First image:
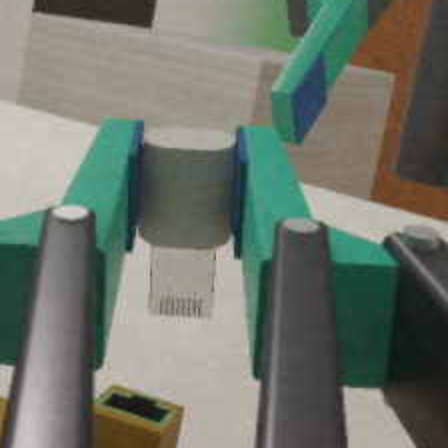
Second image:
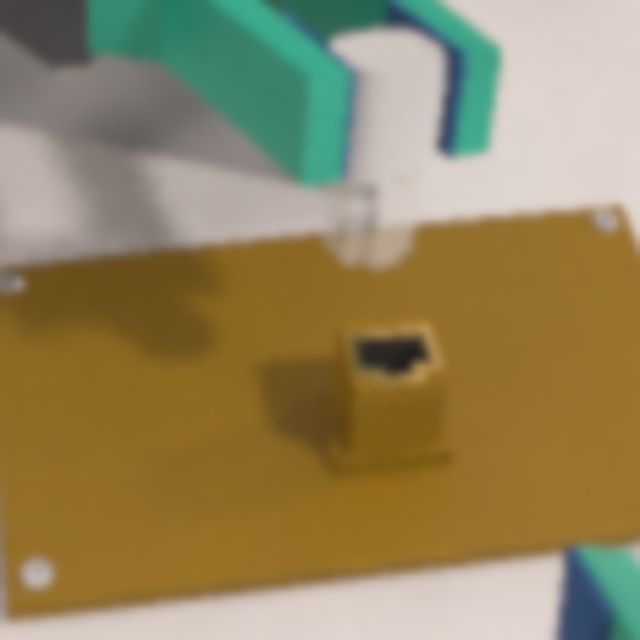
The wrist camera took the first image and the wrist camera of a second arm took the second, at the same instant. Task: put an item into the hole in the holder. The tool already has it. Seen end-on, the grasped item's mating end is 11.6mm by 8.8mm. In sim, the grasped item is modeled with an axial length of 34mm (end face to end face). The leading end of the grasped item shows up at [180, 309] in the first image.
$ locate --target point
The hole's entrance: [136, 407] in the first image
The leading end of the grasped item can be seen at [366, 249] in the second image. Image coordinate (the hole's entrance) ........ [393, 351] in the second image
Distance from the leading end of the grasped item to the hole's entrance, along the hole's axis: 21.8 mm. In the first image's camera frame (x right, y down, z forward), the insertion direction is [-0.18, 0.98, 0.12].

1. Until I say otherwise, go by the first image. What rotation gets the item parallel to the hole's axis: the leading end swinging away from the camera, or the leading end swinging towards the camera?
towards

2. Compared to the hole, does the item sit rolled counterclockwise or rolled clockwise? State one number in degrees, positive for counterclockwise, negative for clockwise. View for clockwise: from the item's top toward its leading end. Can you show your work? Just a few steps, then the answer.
Across its leading end, its midline runs from [149, 307] to [211, 311]
Matched to the hole, that would run from [151, 303] to [210, 315]
So it's rolled about 17° counterclockwise
So: 17

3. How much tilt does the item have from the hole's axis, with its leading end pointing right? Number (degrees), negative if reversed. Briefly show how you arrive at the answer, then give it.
Leading end at [180, 309]
30 mm back along its center line: [188, 156]
If it were straight, that would be at [210, 152]
The difference has a component of 21.4 px left
At about 5.56 px/mm, that's 21.4 / 5.56 = 3.8 mm
Its top leans asin(3.8 / 30) = 7° that way, so its leading end points right
So: 7

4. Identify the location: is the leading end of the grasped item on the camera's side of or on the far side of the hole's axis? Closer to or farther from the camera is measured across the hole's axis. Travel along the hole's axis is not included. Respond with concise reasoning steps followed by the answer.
The first image: leading end at [180, 309], hole at [136, 407]
The second image: leading end at [366, 249], hole at [393, 351]
Let g be the gap along the axis, d the offset away from the first image's camera, and s the offset to the right in the first image
s ≈ 4.8 mm
In the first image it looks 18.8 mm out along the axis: 0.92 g + 0.4 d - 0.01 s = 18.8
In the second image it looks 15.0 mm out along the axis: 0.68 g - 0.62 d - 0.38 s = 15.0
Solving: g = 21.9 mm, d = -3.2 mm
So: camera's side

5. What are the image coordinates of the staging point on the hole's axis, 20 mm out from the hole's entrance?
[154, 308]

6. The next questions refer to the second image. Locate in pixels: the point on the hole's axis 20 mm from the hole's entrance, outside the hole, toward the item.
[402, 262]

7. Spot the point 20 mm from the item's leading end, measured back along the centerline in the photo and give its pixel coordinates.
[378, 133]

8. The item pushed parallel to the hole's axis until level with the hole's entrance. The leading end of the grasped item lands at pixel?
[358, 346]

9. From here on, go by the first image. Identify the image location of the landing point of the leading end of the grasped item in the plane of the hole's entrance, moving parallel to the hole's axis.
[159, 419]

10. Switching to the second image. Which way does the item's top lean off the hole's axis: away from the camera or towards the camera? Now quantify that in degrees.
away, 12 deg

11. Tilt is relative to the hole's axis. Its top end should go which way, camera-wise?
Toward the camera.

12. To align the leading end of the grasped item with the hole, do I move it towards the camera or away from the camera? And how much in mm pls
towards, 0.2 mm

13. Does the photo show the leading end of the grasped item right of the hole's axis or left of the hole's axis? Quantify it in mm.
left, 5.7 mm

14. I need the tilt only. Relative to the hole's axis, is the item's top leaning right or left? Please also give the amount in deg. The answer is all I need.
right, 1 deg
